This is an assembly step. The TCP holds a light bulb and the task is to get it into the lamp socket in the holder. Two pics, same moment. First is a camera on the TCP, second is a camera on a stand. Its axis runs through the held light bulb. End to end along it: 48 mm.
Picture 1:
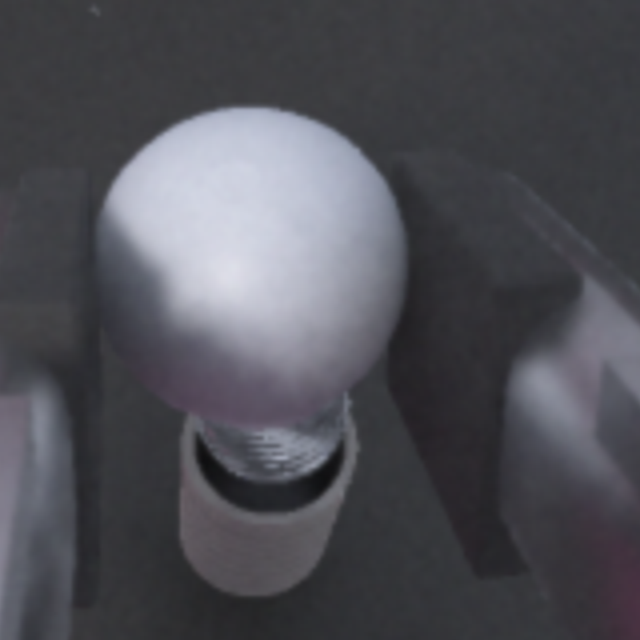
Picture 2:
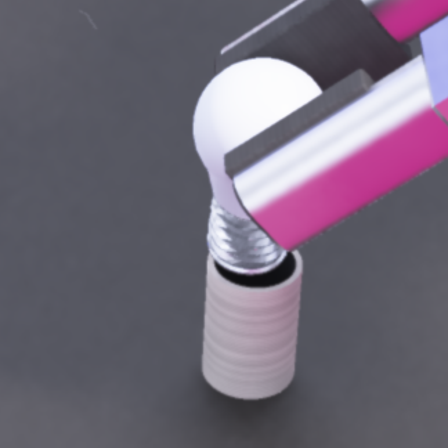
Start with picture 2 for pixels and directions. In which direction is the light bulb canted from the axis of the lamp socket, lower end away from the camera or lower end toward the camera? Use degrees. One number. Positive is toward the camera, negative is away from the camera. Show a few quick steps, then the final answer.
Lower end at (246, 247)
30 mm back along its center line: (260, 144)
If it were straight, that would be at (254, 131)
The difference has a component of 11.5 px toward the camera
At about 2.91 px/mm, that's 11.5 / 2.91 = 4.0 mm
Its rear end leans asin(4.0 / 30) = 8° that way, so its lower end points away from the camera
Answer: -8
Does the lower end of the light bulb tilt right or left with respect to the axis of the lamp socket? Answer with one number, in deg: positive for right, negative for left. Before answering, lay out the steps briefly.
Lower end at (246, 247)
30 mm back along its center line: (260, 144)
If it were straight, that would be at (254, 131)
The difference has a component of 6.8 px right
At about 4.96 px/mm, that's 6.8 / 4.96 = 1.4 mm
Its rear end leans asin(1.4 / 30) = 3° that way, so its lower end points left
Answer: -3
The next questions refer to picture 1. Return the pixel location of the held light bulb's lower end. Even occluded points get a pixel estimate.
(273, 414)
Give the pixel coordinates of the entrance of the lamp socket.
(270, 443)
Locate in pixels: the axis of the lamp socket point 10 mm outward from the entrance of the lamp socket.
(277, 406)
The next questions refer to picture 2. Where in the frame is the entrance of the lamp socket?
(255, 262)
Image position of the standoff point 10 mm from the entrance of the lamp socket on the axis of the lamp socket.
(257, 224)
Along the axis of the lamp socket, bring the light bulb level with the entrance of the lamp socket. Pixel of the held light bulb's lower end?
(245, 261)
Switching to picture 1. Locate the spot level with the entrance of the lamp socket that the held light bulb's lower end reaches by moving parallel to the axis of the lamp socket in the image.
(270, 427)
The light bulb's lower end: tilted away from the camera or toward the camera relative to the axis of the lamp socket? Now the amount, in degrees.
away, 4 degrees
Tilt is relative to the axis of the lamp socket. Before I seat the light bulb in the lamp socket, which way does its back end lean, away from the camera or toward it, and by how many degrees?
Toward the camera, by 4 degrees.
